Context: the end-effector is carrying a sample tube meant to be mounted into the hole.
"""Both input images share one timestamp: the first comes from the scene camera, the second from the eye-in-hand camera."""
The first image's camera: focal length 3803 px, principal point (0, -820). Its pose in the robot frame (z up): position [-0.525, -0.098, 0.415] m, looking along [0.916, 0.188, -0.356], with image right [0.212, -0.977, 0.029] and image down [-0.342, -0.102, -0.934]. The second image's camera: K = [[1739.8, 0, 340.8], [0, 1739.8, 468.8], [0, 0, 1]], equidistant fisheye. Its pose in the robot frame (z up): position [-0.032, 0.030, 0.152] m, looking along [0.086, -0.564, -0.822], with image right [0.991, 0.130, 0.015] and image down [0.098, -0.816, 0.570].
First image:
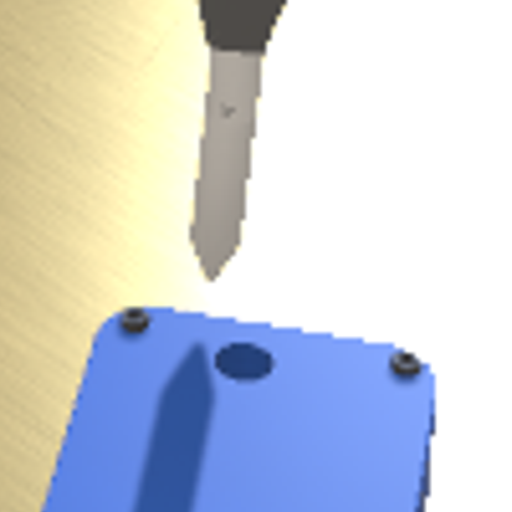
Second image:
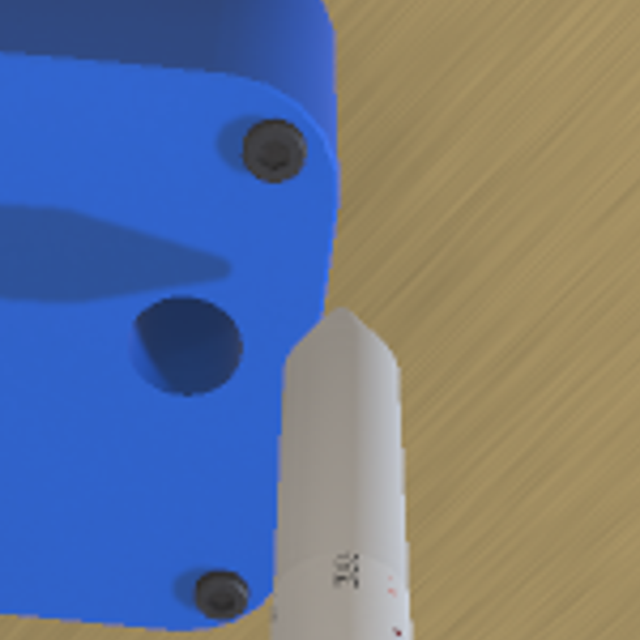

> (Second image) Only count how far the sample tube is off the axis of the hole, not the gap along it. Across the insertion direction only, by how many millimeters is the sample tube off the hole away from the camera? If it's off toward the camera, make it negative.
-7 mm
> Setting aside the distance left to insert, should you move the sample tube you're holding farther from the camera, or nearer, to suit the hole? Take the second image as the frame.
Farther
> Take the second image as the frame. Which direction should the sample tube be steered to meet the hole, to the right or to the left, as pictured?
It should be steered to the left.
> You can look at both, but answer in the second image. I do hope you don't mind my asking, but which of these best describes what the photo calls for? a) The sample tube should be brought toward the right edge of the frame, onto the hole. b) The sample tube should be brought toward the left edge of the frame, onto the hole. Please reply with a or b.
b
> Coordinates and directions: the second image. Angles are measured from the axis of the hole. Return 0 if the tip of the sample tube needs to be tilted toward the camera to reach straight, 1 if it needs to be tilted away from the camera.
1
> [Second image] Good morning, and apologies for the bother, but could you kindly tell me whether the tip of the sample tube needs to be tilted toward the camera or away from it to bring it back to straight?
Away
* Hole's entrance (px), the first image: (243, 362)
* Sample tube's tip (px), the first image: (210, 277)
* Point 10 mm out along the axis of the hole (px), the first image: (247, 309)
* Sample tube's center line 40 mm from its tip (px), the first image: (236, 67)
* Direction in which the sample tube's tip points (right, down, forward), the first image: [-0.08, 0.92, 0.37]
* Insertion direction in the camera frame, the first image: [-0.03, 0.93, 0.36]
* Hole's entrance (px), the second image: (184, 347)
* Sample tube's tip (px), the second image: (340, 319)
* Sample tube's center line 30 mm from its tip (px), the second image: (340, 579)
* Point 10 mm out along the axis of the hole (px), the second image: (176, 413)
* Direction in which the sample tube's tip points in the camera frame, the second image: [0.00, -0.61, 0.79]
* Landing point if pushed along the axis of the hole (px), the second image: (339, 281)
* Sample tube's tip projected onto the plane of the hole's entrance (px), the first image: (208, 308)
